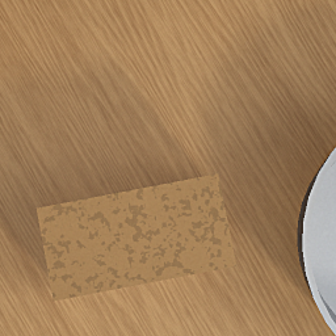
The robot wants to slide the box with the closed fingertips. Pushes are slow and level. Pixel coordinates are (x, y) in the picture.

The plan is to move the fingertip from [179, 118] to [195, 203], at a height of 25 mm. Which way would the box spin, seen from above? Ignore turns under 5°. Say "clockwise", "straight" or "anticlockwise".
clockwise

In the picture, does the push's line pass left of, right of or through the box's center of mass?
Right of it

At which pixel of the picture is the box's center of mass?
[134, 234]

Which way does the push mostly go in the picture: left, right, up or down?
down
